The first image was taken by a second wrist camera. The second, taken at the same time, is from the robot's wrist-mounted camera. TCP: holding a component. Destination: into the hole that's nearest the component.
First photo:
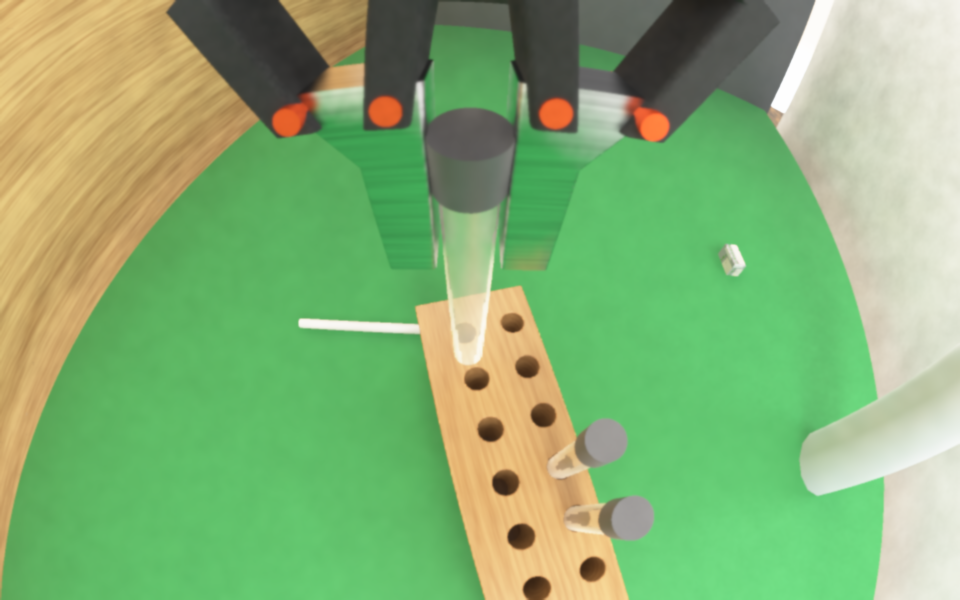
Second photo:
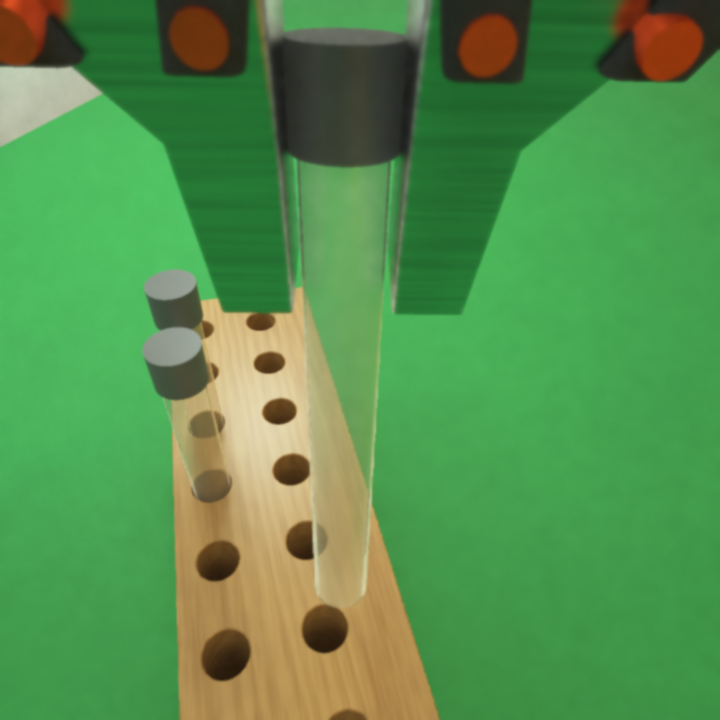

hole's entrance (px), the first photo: (476, 378)
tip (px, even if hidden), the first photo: (468, 352)
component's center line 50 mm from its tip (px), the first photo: (468, 297)
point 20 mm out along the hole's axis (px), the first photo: (477, 361)
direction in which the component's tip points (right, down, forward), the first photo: [-0.03, 0.44, 0.90]
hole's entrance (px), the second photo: (325, 627)
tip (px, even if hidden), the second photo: (340, 586)
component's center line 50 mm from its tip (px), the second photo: (342, 423)
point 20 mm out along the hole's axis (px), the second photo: (323, 595)
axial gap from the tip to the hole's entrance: 27.5 mm
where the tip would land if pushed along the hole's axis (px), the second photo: (340, 632)
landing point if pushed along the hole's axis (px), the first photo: (468, 376)
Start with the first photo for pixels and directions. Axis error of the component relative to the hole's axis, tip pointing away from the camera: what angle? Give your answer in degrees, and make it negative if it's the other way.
7
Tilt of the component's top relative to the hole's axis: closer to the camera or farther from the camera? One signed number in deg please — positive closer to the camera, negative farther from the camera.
7
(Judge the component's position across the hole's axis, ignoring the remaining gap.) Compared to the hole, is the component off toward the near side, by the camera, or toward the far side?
Toward the far side, 0.9 mm.
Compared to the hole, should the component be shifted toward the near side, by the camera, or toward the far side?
Toward the near side, 0.9 mm.
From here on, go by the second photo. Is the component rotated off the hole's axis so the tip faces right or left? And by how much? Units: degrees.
0°
